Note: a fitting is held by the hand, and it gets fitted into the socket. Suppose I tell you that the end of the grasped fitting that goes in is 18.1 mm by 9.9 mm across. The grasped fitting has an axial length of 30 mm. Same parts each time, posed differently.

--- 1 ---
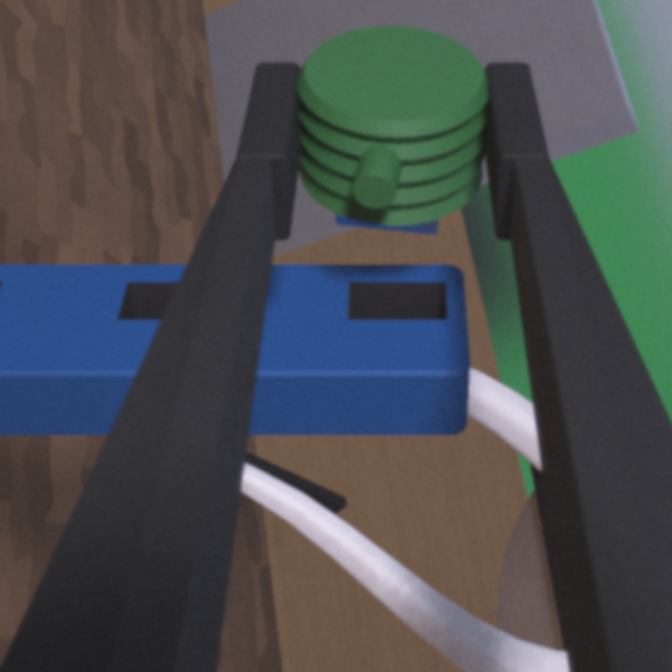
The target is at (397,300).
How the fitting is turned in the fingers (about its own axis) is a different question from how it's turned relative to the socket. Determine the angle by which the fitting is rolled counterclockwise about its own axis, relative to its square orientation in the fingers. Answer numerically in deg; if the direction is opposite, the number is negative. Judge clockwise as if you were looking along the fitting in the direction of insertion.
-7
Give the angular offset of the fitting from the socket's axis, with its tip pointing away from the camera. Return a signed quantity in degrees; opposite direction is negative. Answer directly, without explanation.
0
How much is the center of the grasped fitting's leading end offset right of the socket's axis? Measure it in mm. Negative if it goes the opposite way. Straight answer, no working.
-1.4
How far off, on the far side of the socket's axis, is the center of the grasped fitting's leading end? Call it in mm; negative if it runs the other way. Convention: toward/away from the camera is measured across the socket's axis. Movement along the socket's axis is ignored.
2.9
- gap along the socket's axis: 18.6 mm

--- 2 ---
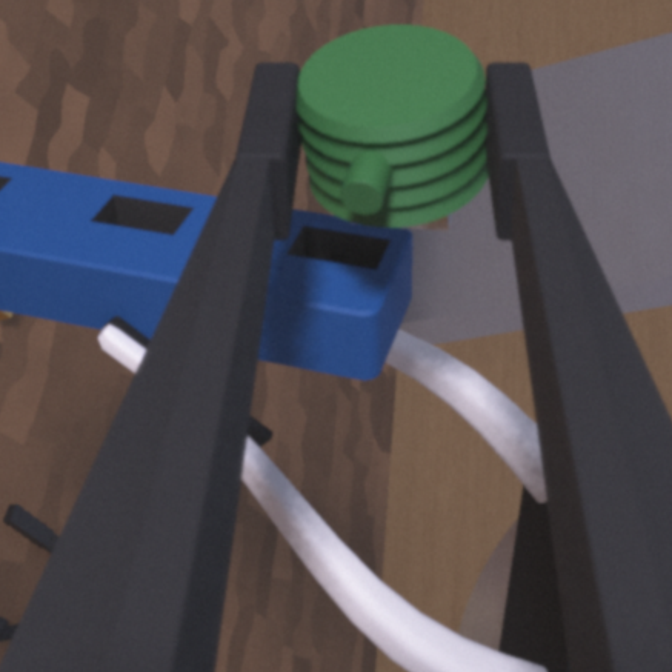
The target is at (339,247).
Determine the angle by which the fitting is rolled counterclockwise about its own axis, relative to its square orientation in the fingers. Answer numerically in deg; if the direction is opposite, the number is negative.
-13
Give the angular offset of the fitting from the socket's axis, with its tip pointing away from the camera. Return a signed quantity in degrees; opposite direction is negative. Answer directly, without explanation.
7
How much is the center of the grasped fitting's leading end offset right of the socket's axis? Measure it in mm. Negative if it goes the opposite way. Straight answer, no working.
12.5
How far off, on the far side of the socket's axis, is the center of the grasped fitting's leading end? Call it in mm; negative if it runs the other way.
-12.1
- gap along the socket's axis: 16.8 mm

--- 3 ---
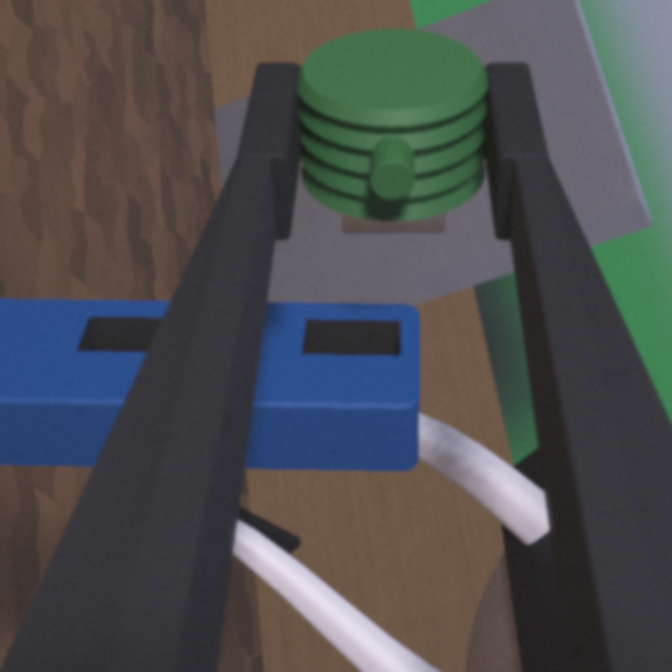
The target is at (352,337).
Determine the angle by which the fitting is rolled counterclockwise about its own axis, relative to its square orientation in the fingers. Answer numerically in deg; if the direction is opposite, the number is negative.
0
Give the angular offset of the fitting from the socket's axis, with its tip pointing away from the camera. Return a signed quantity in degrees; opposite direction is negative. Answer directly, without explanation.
0
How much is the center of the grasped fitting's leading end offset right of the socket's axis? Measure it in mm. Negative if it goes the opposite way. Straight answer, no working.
7.9
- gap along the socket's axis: 27.3 mm

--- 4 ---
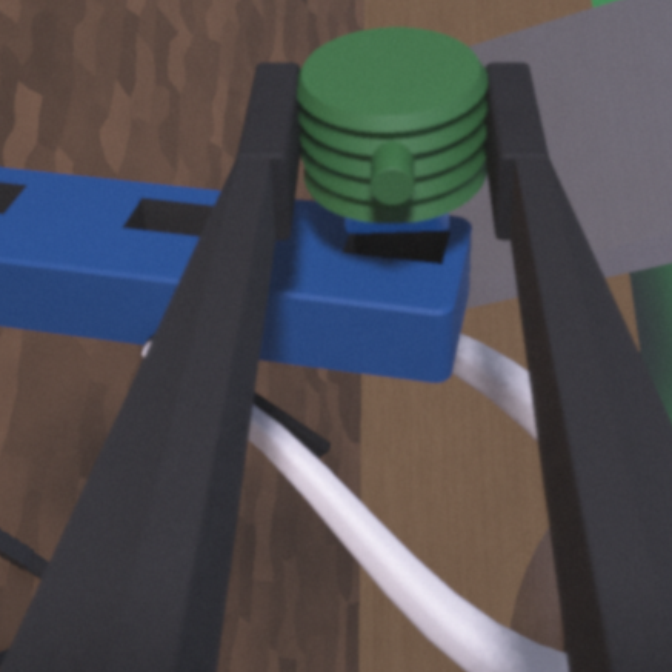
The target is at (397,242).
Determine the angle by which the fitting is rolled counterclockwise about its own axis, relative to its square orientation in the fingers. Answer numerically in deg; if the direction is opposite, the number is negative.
0
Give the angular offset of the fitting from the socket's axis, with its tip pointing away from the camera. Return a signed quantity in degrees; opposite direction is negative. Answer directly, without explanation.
2
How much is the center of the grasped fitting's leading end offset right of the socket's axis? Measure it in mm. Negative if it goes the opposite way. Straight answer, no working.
0.1
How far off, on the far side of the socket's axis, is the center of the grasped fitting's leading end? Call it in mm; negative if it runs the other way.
-1.7
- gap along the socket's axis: 7.1 mm

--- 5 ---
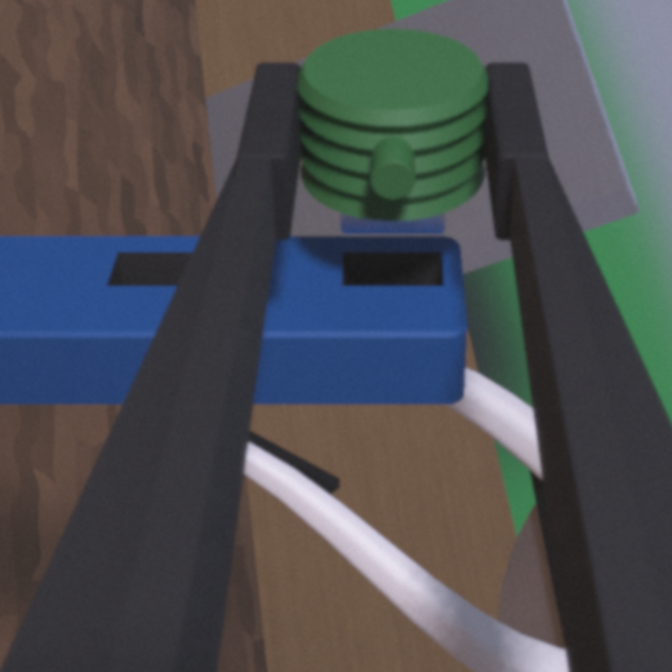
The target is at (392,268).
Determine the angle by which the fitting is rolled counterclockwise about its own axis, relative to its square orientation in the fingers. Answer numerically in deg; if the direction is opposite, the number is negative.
0
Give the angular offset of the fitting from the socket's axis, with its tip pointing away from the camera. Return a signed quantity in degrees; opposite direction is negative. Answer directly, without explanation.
0
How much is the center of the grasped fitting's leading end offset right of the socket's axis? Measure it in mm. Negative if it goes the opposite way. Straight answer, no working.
0.0
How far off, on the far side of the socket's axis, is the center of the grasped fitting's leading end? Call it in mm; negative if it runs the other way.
0.0
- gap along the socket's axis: 11.2 mm

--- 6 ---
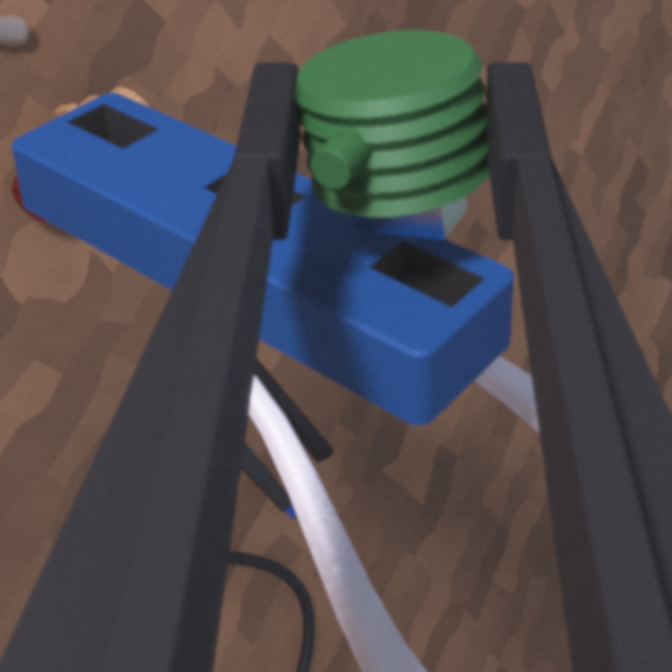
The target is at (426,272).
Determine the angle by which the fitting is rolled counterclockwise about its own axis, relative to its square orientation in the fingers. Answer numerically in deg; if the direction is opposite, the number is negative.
-26
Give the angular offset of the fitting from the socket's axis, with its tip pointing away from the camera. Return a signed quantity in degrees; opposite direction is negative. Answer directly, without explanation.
-5
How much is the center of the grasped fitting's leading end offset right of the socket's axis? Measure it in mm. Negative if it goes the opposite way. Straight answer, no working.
-2.9
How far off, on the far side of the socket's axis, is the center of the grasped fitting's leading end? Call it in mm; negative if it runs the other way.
4.1
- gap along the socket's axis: 8.3 mm

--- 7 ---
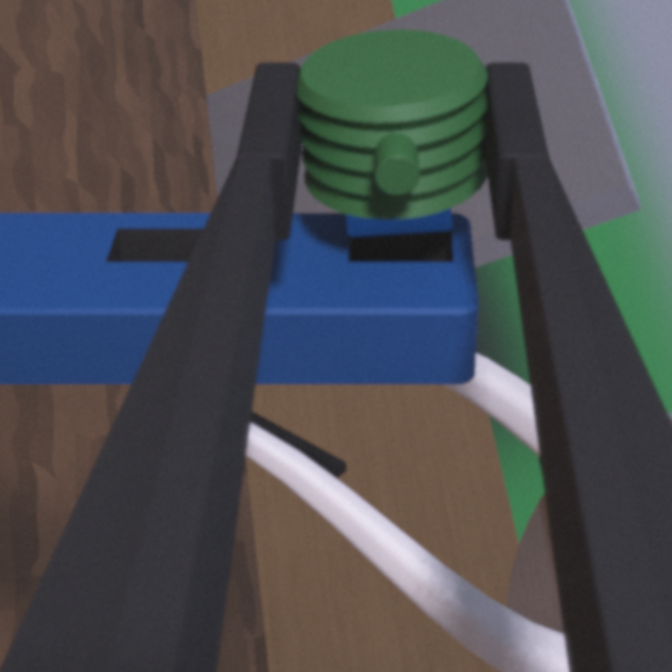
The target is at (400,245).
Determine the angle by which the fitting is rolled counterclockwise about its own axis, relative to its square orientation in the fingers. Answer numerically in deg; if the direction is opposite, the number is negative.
2
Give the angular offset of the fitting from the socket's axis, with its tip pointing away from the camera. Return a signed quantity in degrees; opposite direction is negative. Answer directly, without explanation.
-2
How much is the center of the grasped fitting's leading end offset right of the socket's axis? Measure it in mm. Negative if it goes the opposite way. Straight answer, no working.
-0.4
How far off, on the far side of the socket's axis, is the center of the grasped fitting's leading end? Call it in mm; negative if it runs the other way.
2.7
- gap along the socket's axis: 3.7 mm

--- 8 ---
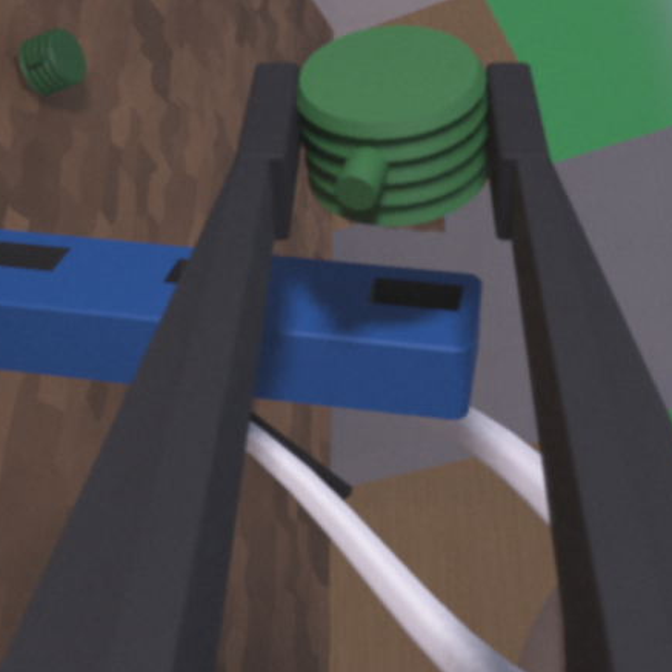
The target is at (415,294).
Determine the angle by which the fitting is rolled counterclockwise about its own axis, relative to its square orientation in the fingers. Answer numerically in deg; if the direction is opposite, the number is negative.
-15
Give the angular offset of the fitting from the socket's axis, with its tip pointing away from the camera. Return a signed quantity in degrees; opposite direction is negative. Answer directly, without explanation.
13
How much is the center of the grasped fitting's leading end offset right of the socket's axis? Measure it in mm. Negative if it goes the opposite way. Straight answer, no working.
-2.8
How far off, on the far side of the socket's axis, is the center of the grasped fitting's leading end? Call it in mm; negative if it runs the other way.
-16.7
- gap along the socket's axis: 26.9 mm
